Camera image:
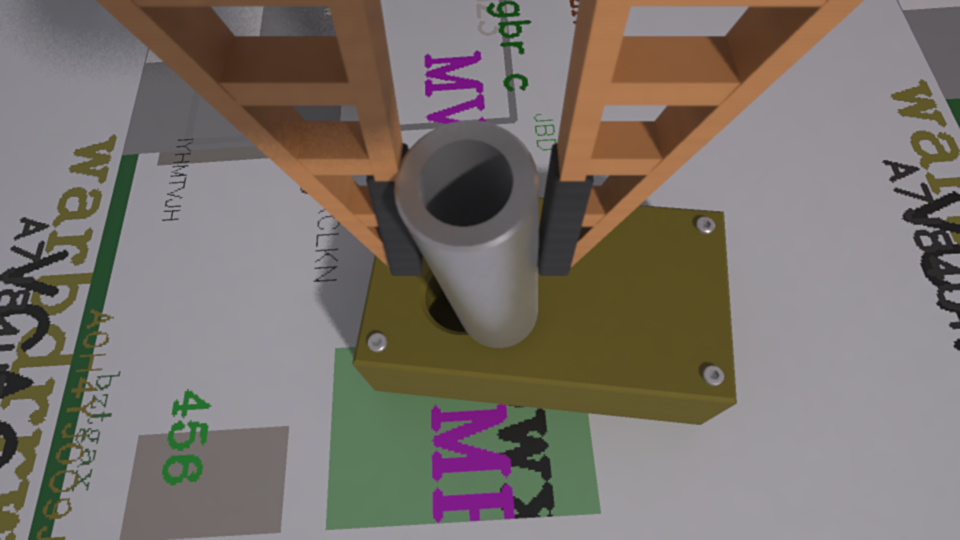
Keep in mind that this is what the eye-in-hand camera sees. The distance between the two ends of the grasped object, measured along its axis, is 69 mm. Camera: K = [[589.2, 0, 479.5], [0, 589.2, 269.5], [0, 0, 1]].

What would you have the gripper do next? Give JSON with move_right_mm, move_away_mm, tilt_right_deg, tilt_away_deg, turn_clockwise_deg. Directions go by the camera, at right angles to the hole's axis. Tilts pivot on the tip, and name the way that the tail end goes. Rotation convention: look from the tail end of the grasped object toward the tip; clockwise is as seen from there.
{"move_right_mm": -8.2, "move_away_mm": 6.1, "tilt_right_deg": 4, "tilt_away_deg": 7, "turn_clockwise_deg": 0}
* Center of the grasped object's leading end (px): (498, 309)
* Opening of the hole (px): (463, 293)
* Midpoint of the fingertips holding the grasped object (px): (480, 259)
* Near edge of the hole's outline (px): (466, 330)
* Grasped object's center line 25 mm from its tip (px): (490, 279)
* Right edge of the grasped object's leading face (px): (537, 304)
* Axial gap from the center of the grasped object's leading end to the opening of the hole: 3 mm
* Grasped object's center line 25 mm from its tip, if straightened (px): (497, 264)
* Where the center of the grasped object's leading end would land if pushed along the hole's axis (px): (498, 313)
